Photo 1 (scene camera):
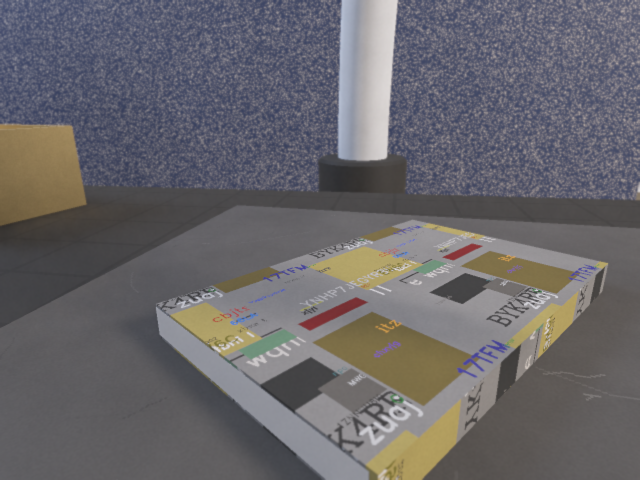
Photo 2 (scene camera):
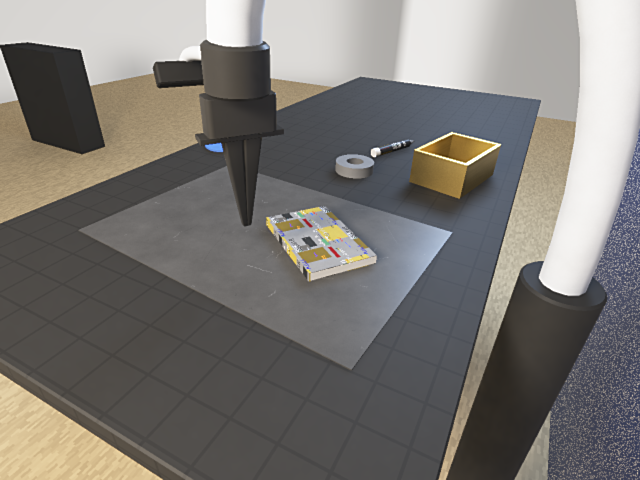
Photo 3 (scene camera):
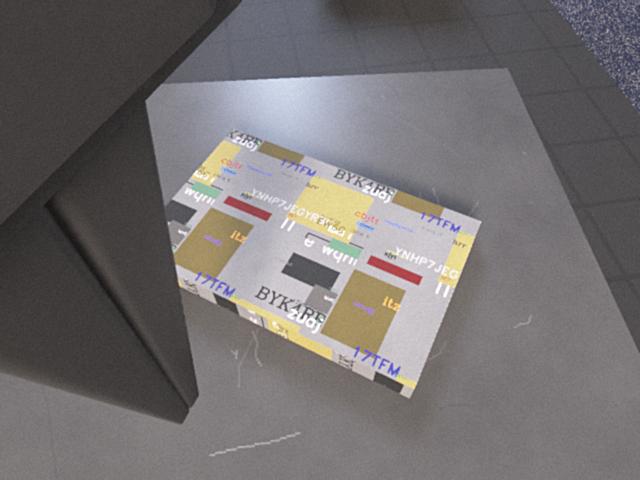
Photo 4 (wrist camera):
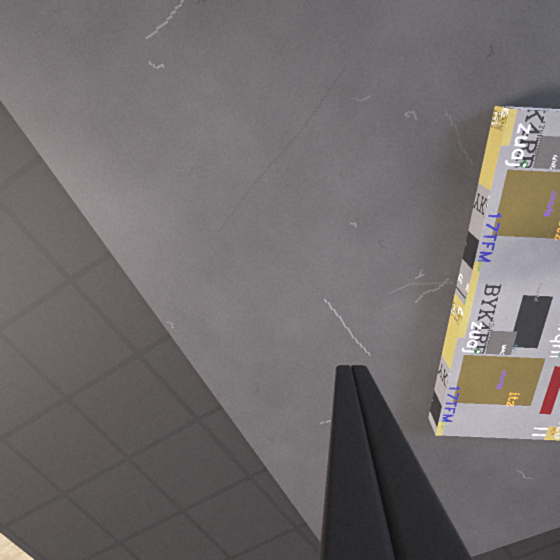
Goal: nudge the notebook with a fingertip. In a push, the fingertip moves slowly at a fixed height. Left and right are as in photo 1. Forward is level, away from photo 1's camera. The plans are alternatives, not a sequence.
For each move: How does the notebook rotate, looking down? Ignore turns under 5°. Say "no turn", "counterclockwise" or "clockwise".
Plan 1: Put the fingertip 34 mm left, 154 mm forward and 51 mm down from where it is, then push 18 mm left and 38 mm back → no turn
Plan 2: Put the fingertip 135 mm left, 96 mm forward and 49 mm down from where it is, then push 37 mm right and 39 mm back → counterclockwise
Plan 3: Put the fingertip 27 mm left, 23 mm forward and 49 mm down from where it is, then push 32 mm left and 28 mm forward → no turn
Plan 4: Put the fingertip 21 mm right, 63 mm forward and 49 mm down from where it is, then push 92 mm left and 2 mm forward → counterclockwise
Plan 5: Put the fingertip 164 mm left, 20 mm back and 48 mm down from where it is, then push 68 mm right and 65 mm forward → no turn
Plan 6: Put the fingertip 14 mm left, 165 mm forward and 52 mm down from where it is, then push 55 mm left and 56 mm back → counterclockwise
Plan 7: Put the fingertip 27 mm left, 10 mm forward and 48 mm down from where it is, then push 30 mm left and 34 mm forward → no turn
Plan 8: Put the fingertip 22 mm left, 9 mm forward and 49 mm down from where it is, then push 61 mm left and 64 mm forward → no turn
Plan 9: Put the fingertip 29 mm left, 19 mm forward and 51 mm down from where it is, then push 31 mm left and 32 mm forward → no turn
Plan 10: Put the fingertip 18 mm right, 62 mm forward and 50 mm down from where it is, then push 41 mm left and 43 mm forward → counterclockwise
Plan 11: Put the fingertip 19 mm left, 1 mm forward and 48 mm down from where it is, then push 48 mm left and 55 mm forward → no turn
